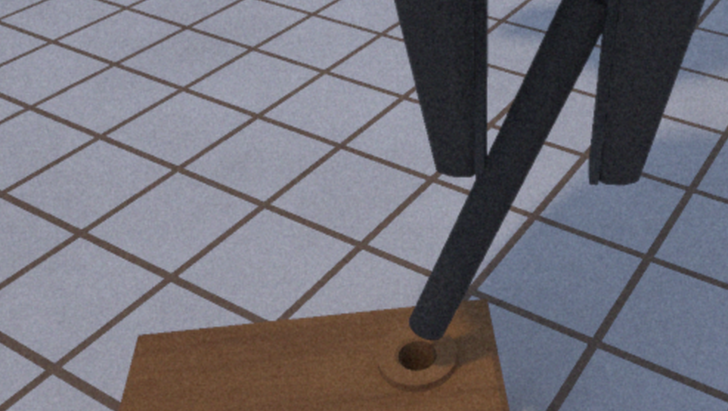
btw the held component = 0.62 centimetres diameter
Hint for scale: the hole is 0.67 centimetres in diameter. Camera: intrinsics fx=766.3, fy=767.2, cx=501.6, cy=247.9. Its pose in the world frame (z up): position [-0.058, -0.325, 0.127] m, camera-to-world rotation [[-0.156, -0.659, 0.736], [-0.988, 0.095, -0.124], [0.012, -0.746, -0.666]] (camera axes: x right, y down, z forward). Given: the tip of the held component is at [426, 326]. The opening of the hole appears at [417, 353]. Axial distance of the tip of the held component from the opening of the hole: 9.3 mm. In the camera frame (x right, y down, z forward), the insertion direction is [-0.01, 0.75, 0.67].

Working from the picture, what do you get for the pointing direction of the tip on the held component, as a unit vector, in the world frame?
[-0.02, 0.39, -0.92]
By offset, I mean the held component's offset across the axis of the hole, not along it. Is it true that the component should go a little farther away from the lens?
Yes
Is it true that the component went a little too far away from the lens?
No
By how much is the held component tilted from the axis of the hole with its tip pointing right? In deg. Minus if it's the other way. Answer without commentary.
-23
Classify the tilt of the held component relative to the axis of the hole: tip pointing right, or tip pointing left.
left
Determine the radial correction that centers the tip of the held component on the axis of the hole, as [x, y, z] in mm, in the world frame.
[2.6, 1.9, 0.0]
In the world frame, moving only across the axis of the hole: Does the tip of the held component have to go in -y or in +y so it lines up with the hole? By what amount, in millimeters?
1.9 mm +y
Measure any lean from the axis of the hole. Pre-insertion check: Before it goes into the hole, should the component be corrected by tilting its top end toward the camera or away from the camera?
Its top end should be tilted 2° toward the camera.
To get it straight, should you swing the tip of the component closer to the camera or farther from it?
farther
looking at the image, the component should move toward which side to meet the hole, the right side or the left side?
the left side
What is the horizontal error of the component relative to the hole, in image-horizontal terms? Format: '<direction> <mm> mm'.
right 2.0 mm
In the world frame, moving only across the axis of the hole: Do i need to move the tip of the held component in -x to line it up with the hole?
no
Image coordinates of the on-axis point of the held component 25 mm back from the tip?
[486, 206]
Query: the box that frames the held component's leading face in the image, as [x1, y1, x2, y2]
[408, 312, 444, 340]
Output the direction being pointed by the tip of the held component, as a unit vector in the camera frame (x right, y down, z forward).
[-0.39, 0.74, 0.55]
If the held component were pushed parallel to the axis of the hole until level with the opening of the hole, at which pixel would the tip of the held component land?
[429, 363]
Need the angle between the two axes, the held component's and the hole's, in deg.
23
